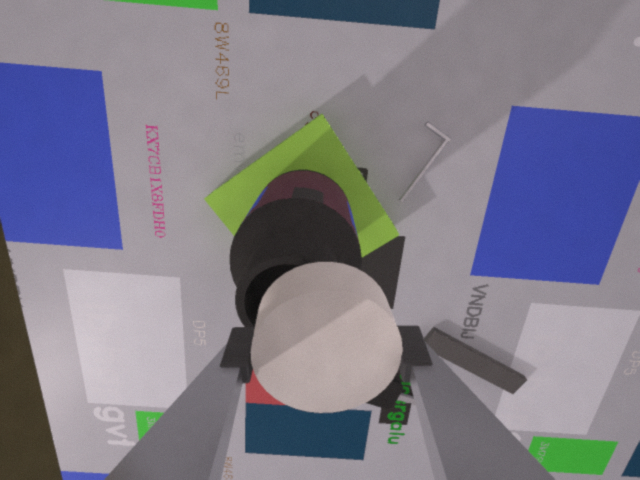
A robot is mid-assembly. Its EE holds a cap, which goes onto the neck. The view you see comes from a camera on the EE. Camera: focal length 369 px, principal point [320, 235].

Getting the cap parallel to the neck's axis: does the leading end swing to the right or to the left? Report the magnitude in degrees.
2.9° right
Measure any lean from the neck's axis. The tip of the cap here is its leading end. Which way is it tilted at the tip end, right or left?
left
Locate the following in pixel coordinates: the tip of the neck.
[289, 304]
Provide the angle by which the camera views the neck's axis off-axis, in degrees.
31.7
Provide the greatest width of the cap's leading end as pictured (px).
131
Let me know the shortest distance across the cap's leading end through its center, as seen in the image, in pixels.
110
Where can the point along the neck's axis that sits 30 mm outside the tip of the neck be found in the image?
[279, 365]
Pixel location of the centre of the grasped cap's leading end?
[324, 320]
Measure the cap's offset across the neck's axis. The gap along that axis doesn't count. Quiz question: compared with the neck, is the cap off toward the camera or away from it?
Away from it
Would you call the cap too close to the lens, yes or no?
No
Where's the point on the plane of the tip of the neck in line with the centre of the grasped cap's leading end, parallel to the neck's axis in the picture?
[323, 310]
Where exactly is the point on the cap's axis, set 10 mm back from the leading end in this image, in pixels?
[325, 340]
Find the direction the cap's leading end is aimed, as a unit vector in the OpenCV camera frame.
[-0.04, -0.38, 0.93]
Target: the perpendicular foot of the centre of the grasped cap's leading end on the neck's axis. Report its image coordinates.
[287, 315]
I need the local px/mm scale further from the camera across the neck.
2.6
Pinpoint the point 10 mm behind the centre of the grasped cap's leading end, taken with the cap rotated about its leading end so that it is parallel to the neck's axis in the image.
[324, 339]
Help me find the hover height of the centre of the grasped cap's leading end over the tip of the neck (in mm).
6
